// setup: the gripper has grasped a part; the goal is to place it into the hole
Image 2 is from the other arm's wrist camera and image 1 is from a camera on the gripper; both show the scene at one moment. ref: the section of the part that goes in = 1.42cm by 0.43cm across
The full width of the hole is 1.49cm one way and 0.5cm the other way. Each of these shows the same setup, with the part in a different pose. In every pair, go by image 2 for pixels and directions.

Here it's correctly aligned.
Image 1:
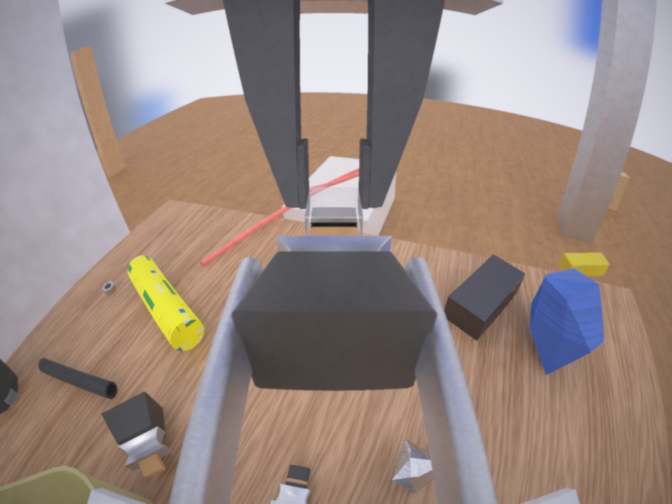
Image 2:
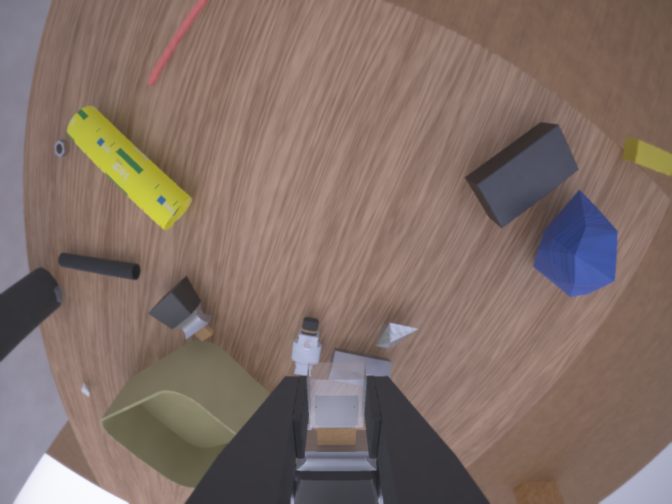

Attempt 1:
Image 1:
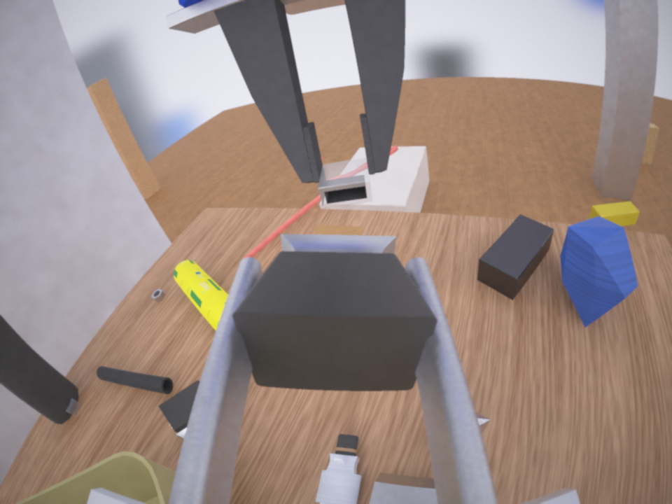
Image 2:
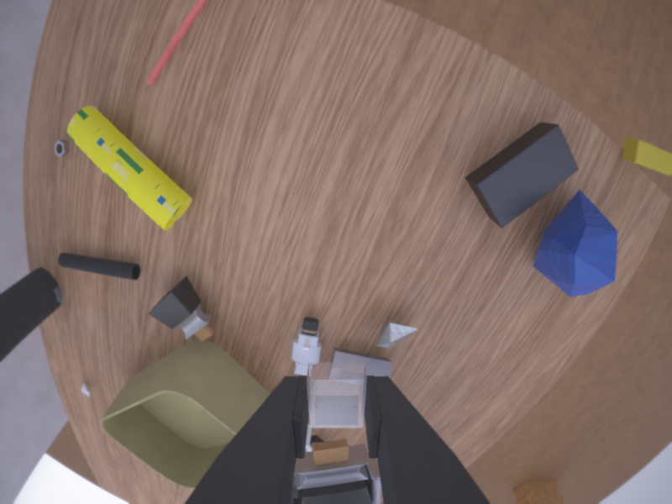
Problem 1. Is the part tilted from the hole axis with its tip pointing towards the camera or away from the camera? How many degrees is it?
0°

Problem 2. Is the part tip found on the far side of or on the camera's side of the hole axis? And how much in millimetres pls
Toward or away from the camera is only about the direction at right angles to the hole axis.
Far side, 3 mm

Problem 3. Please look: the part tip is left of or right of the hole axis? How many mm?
Left, 2 mm

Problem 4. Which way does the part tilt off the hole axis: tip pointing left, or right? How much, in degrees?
0°
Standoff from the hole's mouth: 19 mm

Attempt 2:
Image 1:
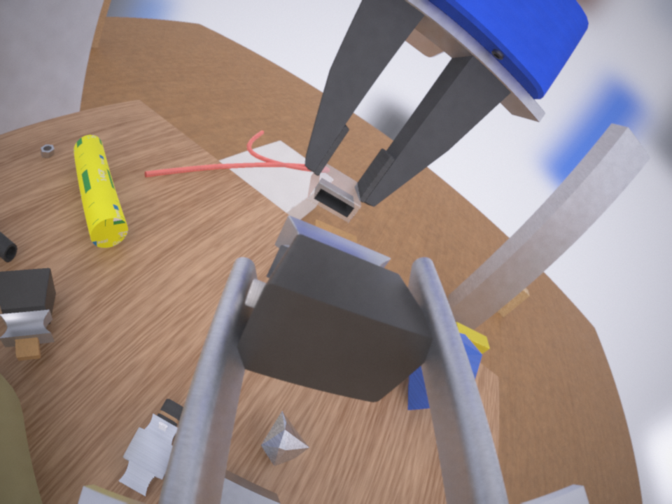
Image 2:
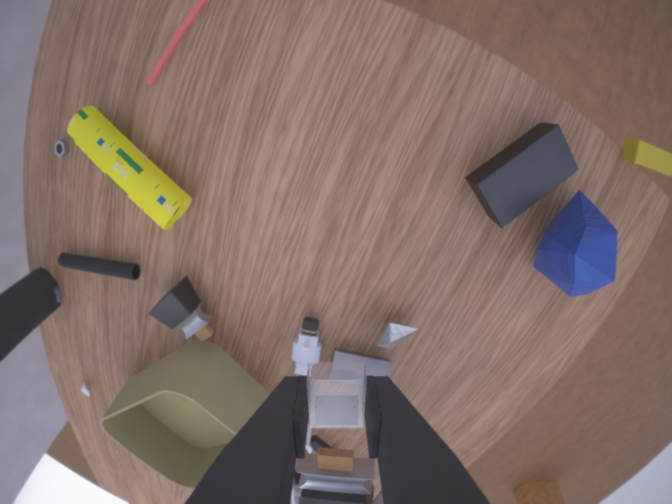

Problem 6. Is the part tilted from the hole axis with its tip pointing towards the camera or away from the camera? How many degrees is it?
0°

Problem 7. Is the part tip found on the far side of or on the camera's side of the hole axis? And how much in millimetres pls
0 mm

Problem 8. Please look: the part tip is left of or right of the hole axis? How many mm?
0 mm

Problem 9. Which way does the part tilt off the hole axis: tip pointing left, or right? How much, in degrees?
0°
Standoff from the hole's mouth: 21 mm
